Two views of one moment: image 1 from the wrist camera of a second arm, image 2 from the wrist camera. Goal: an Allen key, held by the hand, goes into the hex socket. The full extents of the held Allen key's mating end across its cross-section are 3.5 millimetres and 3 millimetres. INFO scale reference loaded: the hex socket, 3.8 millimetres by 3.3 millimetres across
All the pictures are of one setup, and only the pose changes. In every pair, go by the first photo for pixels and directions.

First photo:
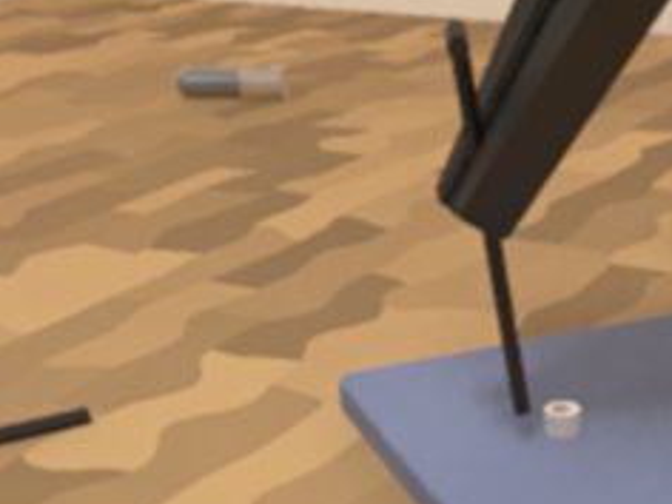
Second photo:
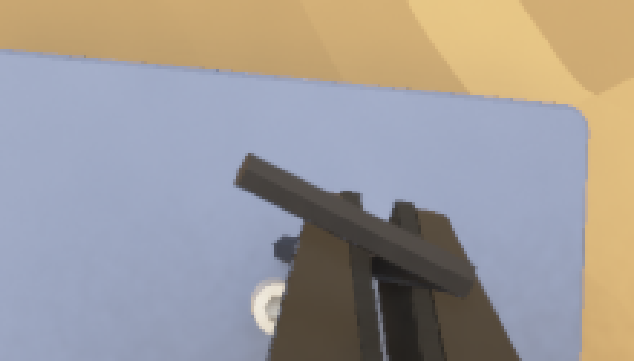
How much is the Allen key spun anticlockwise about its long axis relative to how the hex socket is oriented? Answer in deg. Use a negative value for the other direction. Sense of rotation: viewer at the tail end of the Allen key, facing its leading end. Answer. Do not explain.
-20

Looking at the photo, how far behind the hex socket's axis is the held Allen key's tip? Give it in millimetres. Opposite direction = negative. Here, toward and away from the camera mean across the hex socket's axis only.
-3.1

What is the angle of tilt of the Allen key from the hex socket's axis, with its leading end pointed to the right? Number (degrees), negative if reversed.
8

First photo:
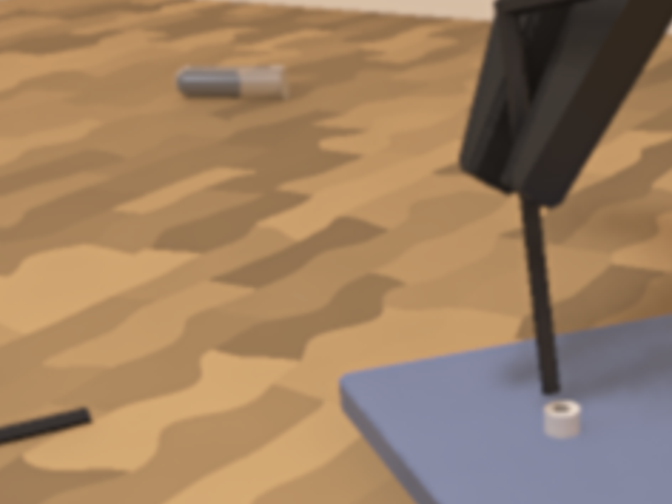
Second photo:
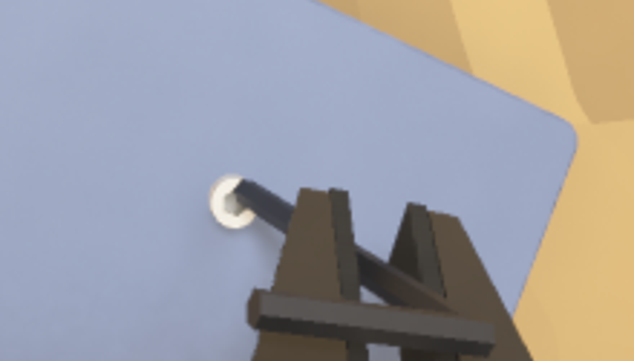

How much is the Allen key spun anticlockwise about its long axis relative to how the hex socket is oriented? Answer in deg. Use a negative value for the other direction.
14

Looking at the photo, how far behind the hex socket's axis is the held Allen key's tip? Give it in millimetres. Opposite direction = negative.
-1.0

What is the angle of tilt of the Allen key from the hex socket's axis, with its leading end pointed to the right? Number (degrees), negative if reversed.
6

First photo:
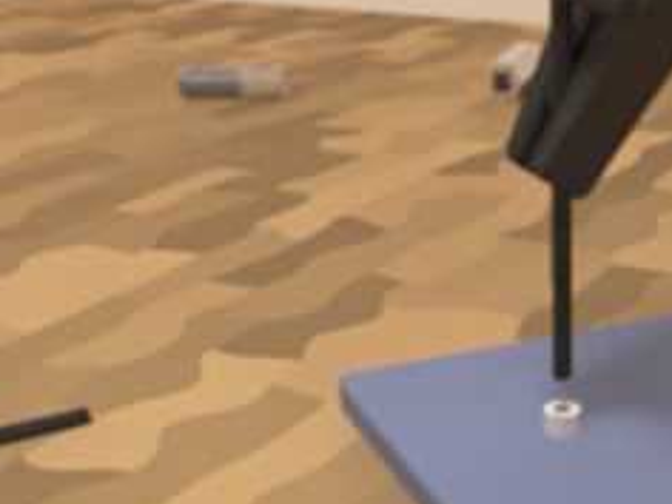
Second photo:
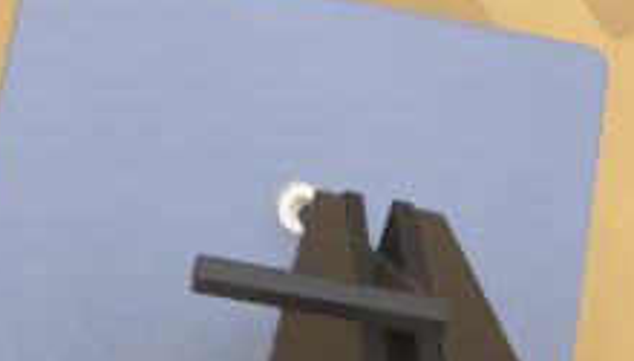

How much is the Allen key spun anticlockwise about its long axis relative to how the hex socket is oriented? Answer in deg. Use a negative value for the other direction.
0

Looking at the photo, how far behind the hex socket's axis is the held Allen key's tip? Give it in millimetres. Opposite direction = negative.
0.0

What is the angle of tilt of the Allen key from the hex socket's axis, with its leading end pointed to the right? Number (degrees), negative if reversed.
0

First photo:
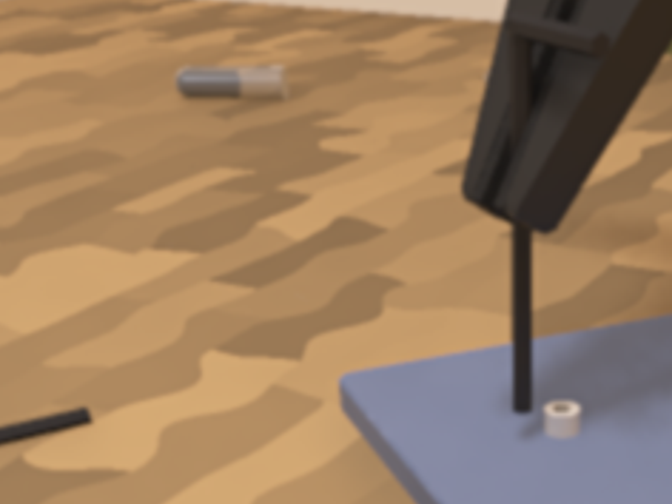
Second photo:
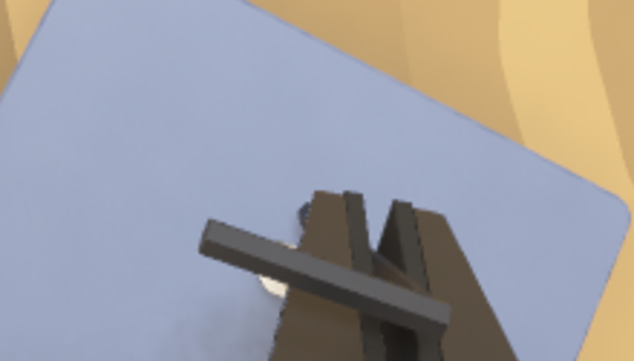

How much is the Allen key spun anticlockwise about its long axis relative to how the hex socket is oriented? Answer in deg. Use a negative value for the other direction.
8

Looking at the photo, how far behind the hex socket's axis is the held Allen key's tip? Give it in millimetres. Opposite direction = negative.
-3.4

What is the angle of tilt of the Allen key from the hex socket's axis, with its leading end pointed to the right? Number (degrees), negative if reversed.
-1

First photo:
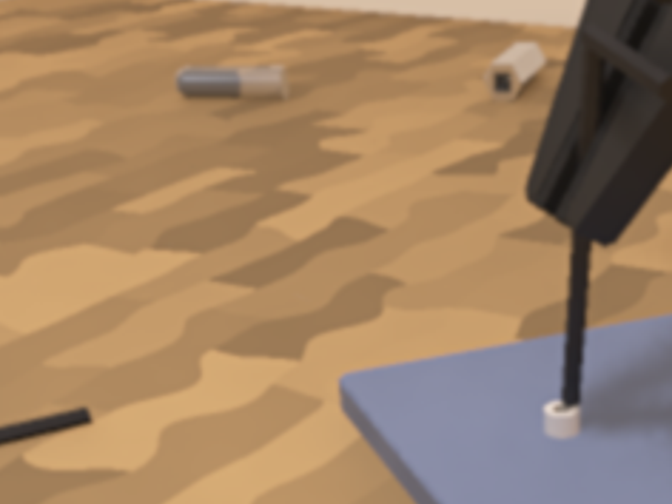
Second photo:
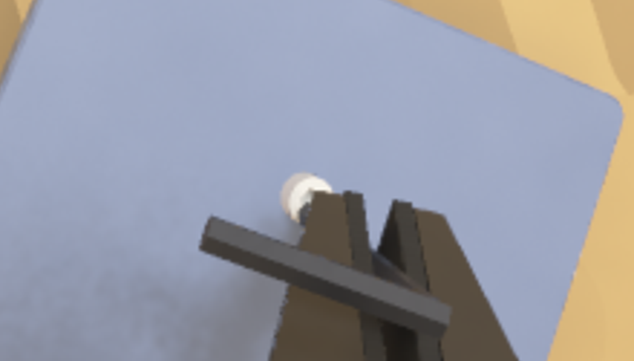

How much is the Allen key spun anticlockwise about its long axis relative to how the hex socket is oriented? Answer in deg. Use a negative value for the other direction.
2

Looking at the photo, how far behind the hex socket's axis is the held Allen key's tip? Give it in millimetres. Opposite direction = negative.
0.6

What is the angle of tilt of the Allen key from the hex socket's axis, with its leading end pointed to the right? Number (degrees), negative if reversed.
-3
